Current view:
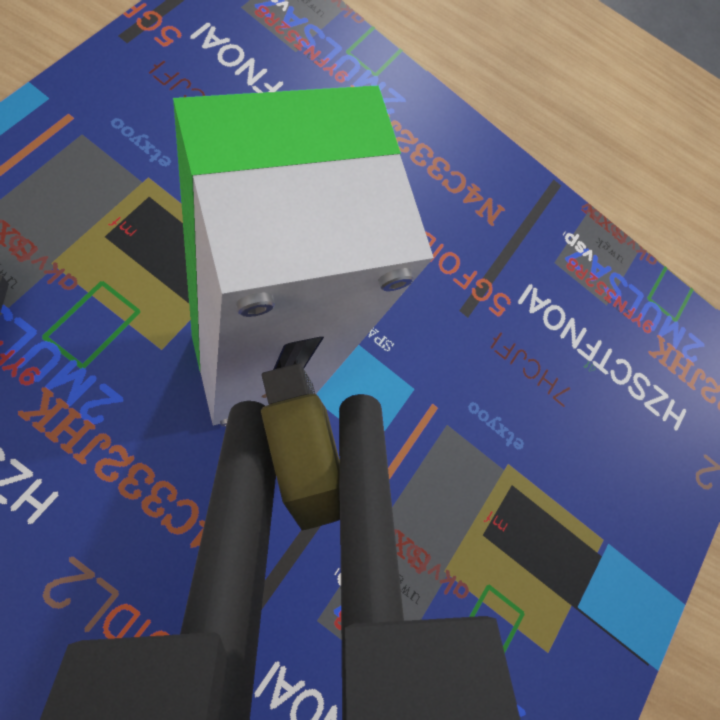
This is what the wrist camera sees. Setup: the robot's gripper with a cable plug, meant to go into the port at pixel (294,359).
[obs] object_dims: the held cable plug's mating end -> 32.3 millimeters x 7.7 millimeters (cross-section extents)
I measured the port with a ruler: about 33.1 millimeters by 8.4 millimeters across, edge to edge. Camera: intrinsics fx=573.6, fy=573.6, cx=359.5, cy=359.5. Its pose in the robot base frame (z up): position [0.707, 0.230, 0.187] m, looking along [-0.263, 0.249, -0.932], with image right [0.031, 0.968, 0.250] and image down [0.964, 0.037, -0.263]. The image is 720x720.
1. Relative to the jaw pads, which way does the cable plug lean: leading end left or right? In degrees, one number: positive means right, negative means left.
-11
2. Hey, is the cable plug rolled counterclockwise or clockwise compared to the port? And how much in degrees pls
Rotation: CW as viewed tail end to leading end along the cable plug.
Counterclockwise, 15 degrees
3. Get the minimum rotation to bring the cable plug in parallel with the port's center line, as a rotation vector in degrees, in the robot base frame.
[1, -3, 0]
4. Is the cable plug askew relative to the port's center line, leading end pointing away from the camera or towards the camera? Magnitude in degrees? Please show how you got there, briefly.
If it were straight, the cable plug would be seen about 79° from end-on
It's seen about 81° from end-on
Its tail end leans 81 - 79 = 2° away from the camera, so its leading end points towards the camera
=> Towards, 2 degrees
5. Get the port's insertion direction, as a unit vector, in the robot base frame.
[-0.97, -0.25, 0.00]
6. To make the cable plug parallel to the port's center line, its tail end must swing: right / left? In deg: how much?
Right, 1 degree
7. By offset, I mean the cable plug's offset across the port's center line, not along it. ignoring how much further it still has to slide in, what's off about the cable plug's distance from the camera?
it's too close
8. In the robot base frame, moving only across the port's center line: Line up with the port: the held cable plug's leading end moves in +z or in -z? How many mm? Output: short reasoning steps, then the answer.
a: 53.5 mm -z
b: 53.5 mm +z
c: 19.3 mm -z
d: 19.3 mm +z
Move right ≈ 2.0 mm, along [-0.24, 0.95, 0.20]
Move away from the camera ≈ 20.1 mm, along [-0.05, 0.19, -0.98]
z: 2.0 × 0.2 + 20.1 × -0.98 = -19.3 mm
=> c
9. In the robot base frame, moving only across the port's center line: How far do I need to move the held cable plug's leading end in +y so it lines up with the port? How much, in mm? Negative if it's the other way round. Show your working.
Move right ≈ 2.0 mm, along [-0.24, 0.95, 0.20]
Move away from the camera ≈ 20.1 mm, along [-0.05, 0.19, -0.98]
y: 2.0 × 0.95 + 20.1 × 0.19 = 5.7 mm
=> 5.7
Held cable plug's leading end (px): [290, 378]
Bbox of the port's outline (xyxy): [270, 336, 322, 378]
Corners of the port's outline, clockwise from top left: [286, 343], [322, 336], [300, 372], [270, 378]
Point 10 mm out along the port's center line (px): [304, 397]
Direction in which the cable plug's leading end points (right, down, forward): [-0.26, -0.95, 0.15]
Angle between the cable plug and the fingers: 46 degrees
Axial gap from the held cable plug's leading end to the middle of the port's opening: 8.4 mm
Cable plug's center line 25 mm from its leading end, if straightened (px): [320, 494]
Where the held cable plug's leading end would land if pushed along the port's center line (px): [280, 341]
